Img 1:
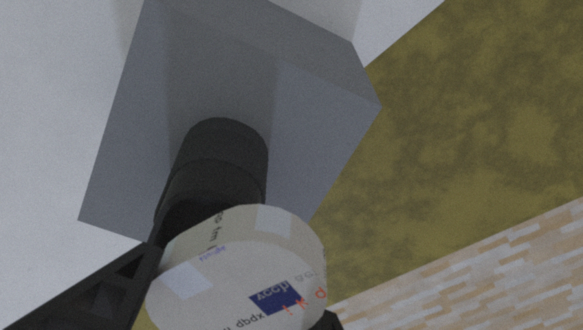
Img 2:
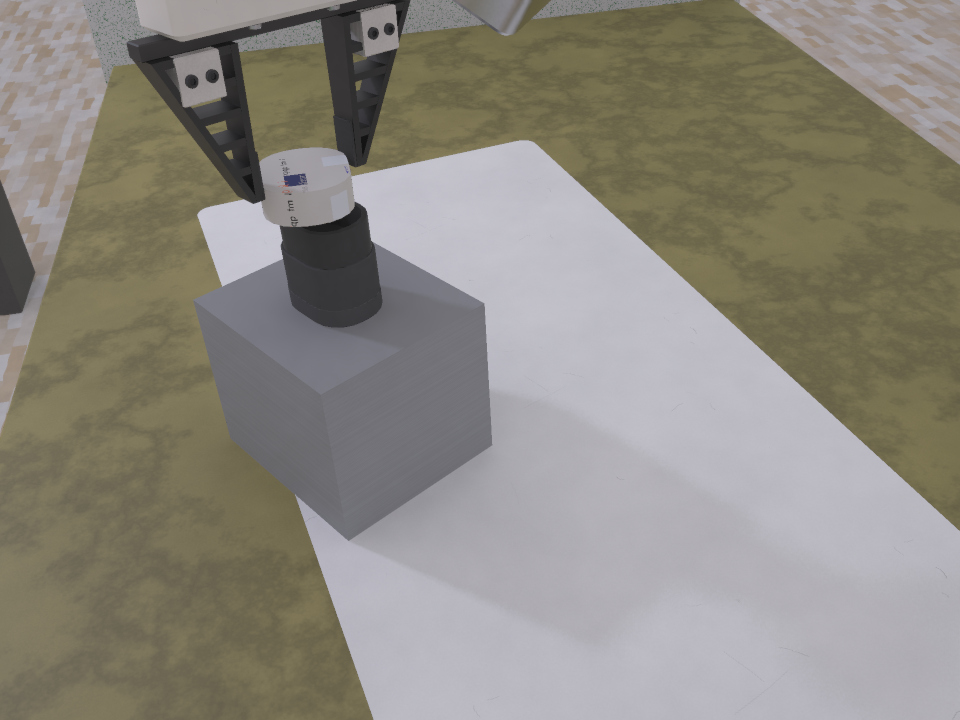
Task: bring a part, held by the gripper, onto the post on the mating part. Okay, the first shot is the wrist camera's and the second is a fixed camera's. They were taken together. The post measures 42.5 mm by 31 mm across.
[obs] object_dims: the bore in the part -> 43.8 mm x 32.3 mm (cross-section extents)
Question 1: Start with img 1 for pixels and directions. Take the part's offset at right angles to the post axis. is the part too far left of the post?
no

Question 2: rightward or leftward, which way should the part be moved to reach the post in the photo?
leftward

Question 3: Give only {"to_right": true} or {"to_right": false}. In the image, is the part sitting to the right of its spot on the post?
{"to_right": true}

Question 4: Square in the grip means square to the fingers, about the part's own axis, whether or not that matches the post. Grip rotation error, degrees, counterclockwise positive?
-30°

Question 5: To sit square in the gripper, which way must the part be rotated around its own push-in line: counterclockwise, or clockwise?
It must be rotated counterclockwise, by 30 degrees.

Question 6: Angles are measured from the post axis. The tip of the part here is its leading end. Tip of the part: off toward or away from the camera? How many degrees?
Toward, 2°

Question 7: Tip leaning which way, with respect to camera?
Toward the camera.

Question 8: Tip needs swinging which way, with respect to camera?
Away from the camera.

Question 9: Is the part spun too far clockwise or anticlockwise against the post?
clockwise

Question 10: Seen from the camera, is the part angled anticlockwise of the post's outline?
No

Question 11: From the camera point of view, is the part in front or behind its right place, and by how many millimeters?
In front, 6.2 mm

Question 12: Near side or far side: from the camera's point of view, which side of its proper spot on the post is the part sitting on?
Near side

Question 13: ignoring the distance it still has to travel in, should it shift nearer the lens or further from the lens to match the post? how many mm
further from the lens, 6.2 mm

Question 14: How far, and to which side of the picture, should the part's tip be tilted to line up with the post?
3° to the left
